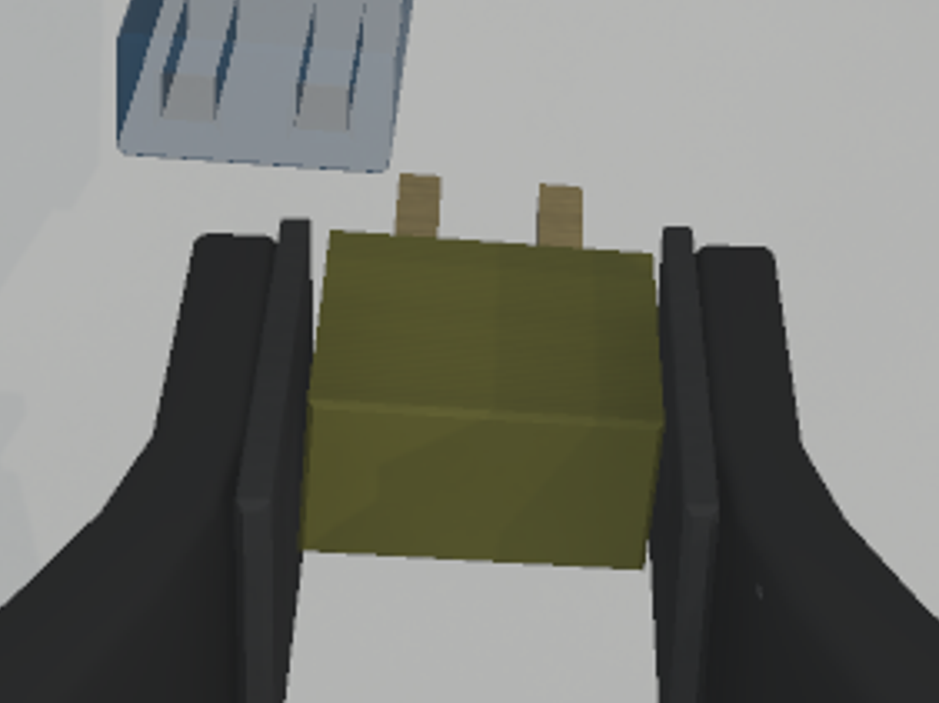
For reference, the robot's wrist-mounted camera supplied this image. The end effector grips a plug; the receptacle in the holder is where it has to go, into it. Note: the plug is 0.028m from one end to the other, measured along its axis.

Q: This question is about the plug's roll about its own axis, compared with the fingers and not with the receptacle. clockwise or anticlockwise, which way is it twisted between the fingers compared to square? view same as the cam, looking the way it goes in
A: clockwise

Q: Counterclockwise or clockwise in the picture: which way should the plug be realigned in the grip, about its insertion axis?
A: counterclockwise

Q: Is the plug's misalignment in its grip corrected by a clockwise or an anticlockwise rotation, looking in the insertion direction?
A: Anticlockwise

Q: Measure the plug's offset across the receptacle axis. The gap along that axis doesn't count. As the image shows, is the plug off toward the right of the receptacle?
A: Yes

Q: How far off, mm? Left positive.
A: -14 mm
